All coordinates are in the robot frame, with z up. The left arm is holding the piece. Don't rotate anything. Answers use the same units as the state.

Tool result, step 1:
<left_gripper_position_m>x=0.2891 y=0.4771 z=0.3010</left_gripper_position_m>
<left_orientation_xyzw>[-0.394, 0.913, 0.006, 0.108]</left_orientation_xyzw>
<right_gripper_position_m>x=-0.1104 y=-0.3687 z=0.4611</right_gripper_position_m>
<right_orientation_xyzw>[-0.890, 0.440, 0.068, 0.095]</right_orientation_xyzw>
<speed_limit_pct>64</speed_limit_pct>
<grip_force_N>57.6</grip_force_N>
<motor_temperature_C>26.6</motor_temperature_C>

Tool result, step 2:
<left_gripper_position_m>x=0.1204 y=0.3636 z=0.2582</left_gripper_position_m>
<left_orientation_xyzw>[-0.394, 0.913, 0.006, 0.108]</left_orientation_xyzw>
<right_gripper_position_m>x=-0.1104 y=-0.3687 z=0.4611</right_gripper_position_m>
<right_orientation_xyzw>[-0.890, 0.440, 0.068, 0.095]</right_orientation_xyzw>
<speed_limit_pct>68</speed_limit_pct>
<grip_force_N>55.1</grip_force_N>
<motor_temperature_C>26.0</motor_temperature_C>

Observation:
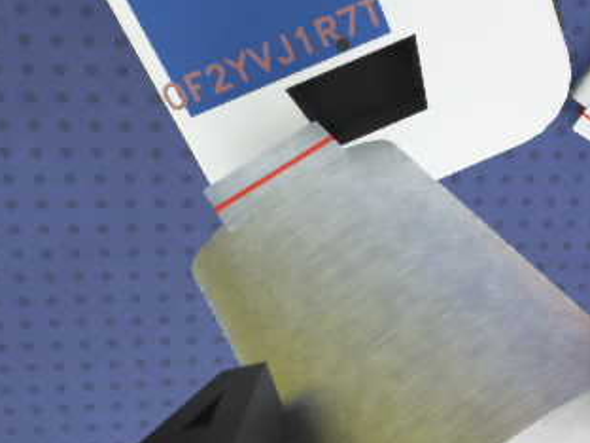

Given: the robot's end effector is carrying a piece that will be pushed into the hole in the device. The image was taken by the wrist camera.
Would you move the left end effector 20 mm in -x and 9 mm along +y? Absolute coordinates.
x=0.1004 y=0.3726 z=0.2582
